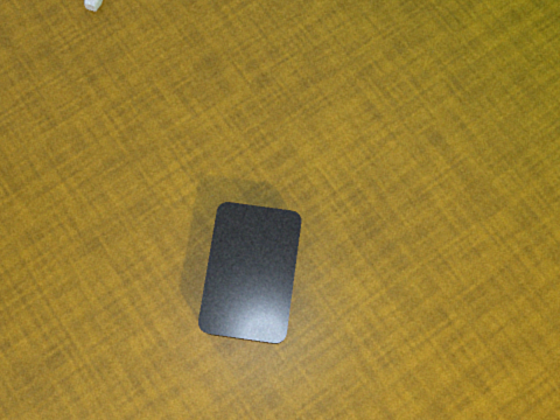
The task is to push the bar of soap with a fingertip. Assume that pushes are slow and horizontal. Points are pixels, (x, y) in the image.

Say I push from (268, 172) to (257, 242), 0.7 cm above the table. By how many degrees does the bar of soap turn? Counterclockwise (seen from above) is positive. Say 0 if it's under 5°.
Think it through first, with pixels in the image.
In the image, it goes mostly down.
The center of mass is at (251, 273).
The push's line passes through the center of mass.
Pushing down, through the center of mass, slides it with almost no turn.
Answer: 0
